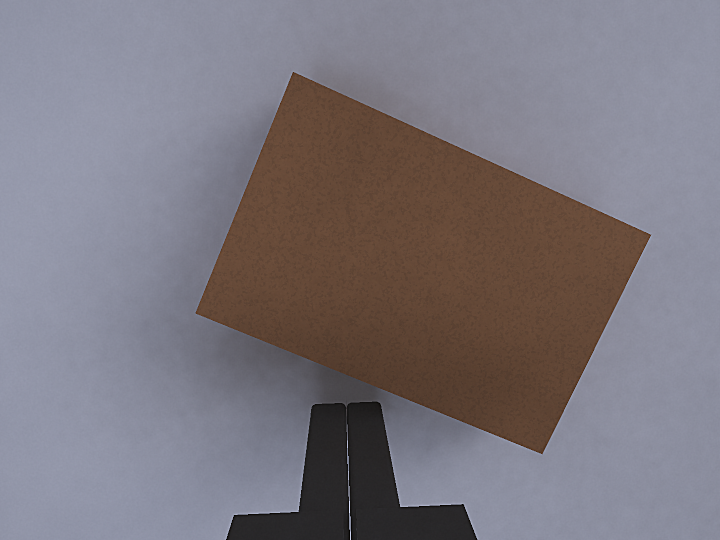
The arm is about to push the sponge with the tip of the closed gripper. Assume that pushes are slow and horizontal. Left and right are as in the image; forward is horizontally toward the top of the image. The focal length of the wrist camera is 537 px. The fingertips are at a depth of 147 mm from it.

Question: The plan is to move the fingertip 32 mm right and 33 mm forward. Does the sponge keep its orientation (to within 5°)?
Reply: No
